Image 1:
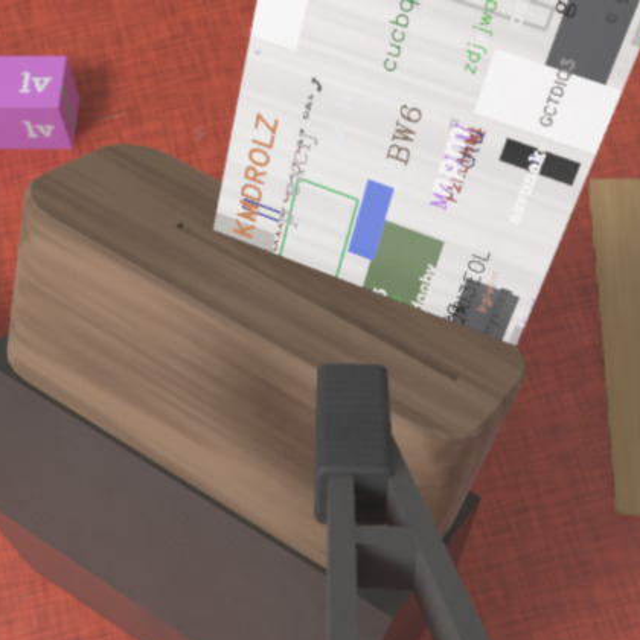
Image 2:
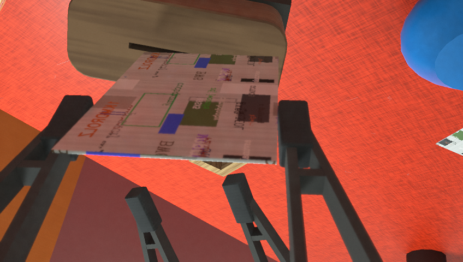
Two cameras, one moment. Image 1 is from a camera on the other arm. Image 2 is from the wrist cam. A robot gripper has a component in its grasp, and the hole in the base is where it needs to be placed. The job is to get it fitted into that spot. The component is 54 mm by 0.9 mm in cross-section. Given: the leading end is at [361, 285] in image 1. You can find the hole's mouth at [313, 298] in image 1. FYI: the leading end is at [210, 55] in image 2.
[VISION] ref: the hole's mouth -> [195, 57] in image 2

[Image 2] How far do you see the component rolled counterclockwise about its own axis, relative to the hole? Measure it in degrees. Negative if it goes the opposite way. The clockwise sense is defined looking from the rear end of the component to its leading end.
9

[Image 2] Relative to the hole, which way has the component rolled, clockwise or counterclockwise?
counterclockwise

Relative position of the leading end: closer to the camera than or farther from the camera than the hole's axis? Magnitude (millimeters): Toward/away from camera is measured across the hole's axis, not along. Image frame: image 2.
4.4 mm closer

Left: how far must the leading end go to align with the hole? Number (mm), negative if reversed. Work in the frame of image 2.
5.5

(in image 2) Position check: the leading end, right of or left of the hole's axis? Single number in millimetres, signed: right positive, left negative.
5.5

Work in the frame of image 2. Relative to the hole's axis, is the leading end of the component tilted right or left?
right

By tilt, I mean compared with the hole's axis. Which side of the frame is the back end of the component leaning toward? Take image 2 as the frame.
Left

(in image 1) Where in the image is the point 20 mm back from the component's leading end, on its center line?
[394, 176]

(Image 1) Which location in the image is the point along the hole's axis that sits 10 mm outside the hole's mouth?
[329, 247]

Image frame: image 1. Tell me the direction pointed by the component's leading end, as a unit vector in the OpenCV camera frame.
[-0.20, 0.76, 0.62]

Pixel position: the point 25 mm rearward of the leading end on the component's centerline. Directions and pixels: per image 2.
[201, 75]

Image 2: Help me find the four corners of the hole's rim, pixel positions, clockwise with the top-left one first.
[128, 42], [262, 66], [261, 72], [128, 48]

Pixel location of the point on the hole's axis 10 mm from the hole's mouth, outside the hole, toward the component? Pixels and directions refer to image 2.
[192, 65]

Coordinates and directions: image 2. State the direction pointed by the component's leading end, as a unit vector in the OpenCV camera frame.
[0.09, -0.42, 0.90]

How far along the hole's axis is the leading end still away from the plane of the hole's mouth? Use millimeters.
4.4 mm

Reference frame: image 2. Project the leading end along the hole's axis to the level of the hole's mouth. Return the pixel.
[211, 52]

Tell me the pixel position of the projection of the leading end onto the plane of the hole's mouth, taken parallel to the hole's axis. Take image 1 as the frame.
[353, 307]

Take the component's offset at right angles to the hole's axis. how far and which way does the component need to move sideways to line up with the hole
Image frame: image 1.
6.9 mm left

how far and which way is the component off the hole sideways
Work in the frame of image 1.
6.9 mm right
